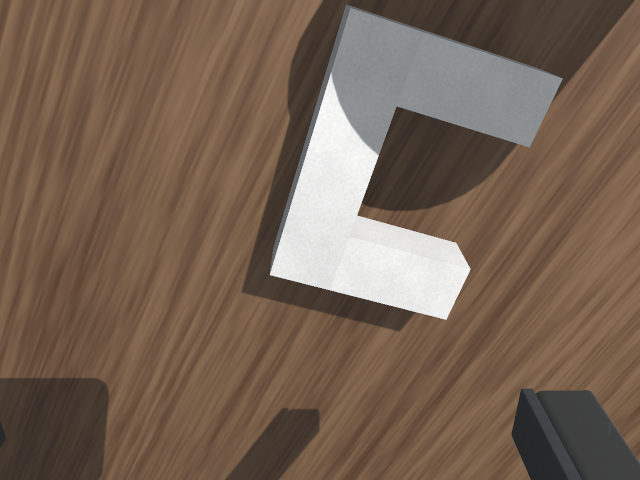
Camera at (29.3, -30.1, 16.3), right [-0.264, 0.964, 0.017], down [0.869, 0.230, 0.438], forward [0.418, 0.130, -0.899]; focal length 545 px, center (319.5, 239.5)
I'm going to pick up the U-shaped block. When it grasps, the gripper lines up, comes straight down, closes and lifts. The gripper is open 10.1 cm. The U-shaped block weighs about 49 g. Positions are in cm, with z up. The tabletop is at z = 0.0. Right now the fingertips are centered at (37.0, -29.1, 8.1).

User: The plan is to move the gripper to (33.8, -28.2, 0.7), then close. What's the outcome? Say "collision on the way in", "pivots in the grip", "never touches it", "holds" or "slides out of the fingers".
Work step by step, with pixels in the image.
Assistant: Open fingertips: (161, 158) and (502, 159)
Their height above the table: 0.7 cm
Way in: clear.
The fingers overlap it by 1.1 cm from their tips.
Width at the pads: 2.2 cm
Once gripped, the pads press on it head-on.
Weight: about 49 g
Center of mass: (384, 169), 1.5 cm horizontally from the middle of where it's gripped
The pads can hold that.
Answer: holds

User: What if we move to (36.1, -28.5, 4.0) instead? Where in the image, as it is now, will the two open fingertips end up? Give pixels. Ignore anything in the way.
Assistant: (104, 276) and (497, 275)

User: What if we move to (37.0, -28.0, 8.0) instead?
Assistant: (59, 420) and (561, 416)
